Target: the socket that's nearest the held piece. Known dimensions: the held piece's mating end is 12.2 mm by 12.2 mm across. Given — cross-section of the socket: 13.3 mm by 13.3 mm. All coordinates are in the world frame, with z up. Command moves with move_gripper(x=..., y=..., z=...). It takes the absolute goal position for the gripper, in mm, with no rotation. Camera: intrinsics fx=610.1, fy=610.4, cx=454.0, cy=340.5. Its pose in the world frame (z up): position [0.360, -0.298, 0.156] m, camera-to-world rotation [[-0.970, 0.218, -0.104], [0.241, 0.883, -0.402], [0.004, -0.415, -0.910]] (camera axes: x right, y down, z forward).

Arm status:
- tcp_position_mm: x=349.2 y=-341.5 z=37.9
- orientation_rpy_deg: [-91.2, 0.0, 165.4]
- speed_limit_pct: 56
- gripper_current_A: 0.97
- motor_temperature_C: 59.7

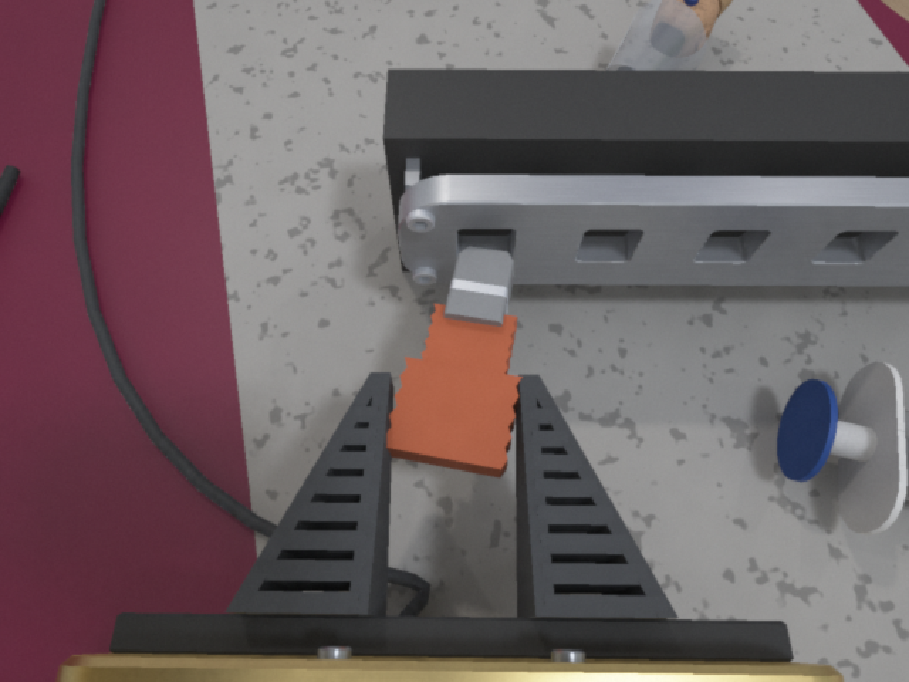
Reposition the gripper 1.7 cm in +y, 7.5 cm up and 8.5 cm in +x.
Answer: move_gripper(x=434.2, y=-324.5, z=112.9)
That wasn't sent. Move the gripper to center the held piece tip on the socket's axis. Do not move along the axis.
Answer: move_gripper(x=349.6, y=-341.6, z=36.4)
